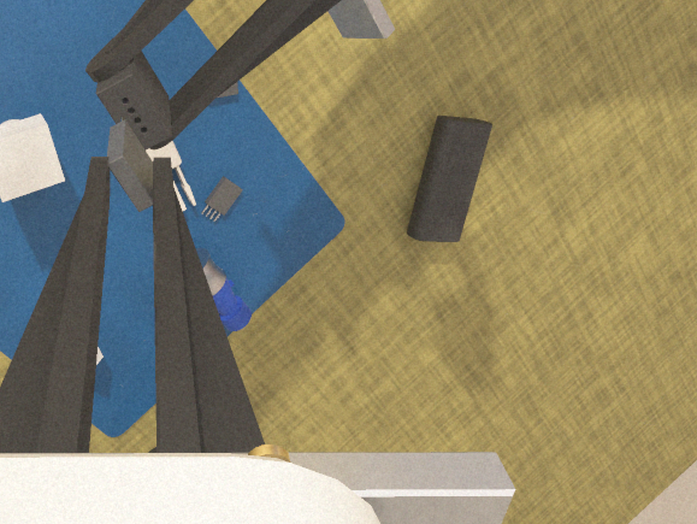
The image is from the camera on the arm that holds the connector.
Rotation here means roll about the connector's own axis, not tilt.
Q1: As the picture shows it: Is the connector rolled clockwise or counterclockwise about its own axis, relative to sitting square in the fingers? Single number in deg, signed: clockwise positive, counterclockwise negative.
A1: -30
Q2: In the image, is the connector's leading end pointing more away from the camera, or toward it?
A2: away
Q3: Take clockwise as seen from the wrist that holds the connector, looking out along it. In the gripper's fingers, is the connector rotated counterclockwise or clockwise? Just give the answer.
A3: counterclockwise
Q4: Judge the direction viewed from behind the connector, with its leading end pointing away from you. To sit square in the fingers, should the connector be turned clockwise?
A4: yes
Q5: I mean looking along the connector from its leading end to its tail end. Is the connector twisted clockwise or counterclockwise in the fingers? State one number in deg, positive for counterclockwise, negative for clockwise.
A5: -30
